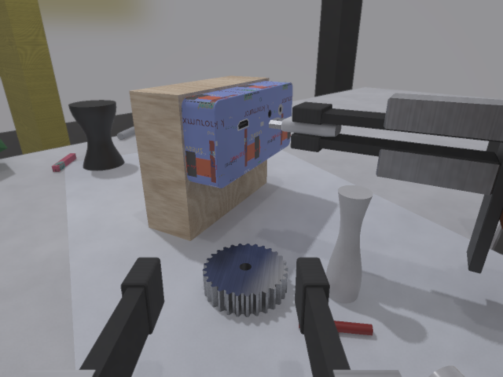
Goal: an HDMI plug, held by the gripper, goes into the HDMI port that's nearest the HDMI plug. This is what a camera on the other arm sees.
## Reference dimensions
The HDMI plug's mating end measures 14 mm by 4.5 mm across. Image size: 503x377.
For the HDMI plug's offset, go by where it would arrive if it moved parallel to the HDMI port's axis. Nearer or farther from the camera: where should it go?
farther
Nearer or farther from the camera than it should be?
nearer
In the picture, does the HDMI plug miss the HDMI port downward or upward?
It misses upward in the picture.
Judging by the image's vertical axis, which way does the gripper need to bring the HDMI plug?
Down
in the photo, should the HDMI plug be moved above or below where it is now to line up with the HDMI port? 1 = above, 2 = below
2
